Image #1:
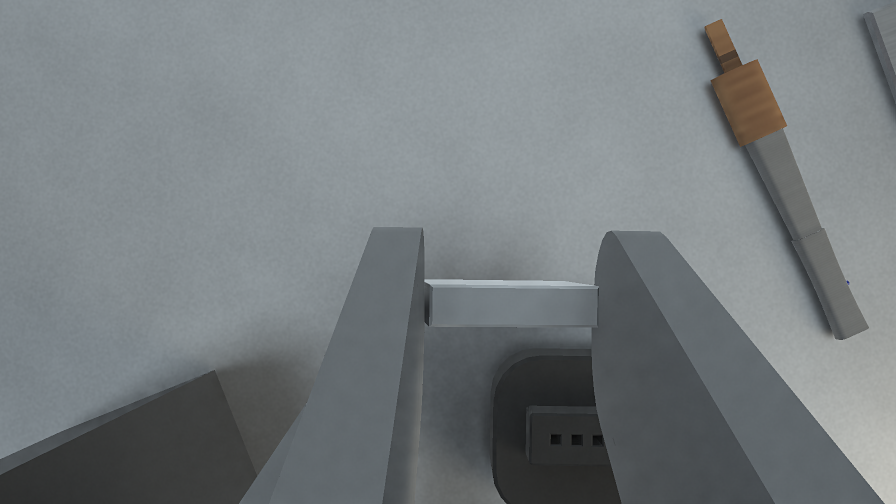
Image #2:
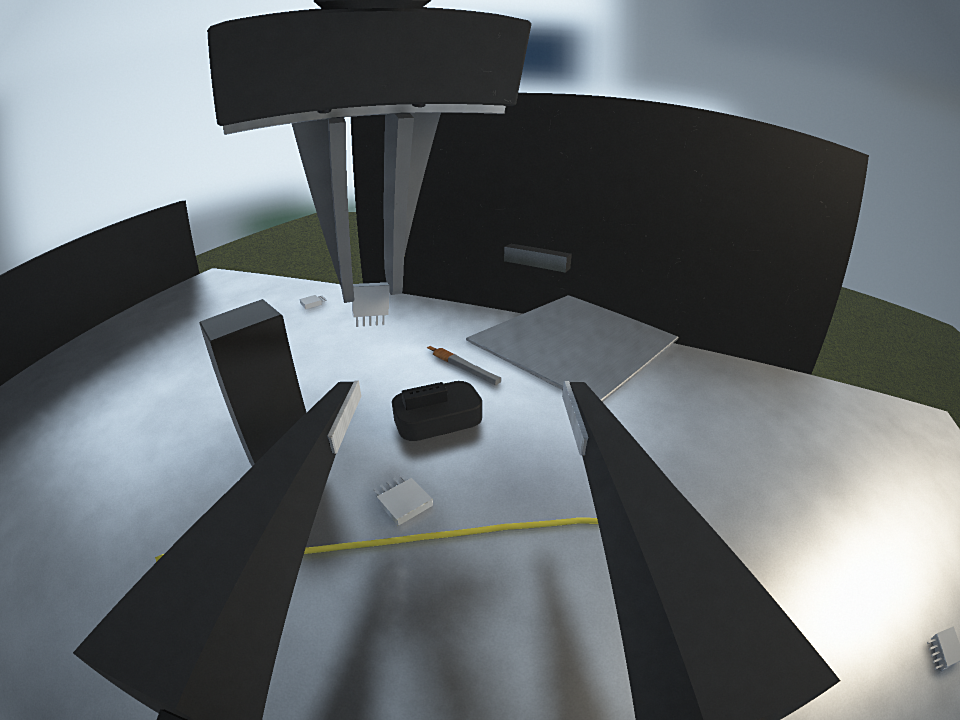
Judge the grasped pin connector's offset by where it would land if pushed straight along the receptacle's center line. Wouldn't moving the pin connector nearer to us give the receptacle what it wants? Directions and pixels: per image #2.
Yes
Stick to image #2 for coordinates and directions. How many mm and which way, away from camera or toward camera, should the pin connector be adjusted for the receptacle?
22 mm toward the camera.
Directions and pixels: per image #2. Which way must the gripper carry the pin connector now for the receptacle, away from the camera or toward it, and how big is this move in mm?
Toward the camera, 22 mm.
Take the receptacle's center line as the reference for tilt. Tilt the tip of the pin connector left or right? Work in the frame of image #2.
Right
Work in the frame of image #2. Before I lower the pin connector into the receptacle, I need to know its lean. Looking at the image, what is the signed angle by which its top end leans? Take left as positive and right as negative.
-7°
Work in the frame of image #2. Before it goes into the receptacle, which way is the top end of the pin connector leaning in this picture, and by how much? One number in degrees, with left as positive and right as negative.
-7°
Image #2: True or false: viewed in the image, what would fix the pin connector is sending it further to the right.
True
